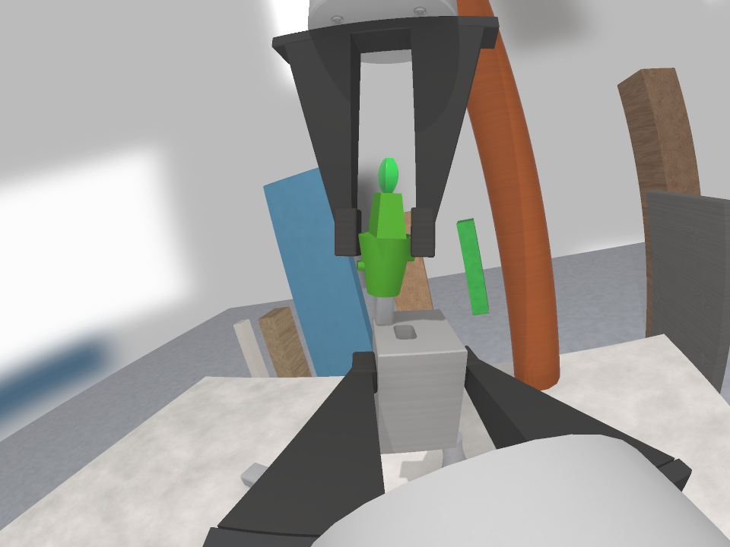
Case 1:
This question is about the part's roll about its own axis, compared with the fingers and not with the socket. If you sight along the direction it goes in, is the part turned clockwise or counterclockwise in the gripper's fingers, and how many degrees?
Counterclockwise, 20 degrees
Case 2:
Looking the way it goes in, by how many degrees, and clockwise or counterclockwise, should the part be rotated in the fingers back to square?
It should be rotated 20° clockwise back to square.
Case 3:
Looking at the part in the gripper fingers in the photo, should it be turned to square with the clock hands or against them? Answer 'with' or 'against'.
with
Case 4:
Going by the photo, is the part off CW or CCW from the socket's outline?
It's off 6° CCW.
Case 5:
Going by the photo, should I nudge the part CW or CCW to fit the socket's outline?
Nudge it 6° CW.
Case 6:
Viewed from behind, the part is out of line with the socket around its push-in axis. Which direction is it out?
Counterclockwise
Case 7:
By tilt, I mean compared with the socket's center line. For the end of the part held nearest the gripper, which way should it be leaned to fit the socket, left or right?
left
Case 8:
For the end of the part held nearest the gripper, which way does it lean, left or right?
right
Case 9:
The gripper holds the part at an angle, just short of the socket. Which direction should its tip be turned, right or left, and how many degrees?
Right, 3 degrees
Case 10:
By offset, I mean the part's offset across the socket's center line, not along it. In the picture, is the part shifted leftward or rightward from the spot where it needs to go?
It's shifted leftward.
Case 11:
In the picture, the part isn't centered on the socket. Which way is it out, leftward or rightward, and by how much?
Leftward, 9.0 mm
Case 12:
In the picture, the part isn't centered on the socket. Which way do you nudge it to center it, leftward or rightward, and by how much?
Rightward, 9.0 mm
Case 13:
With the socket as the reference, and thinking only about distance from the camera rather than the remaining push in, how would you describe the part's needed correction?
Closer to the camera
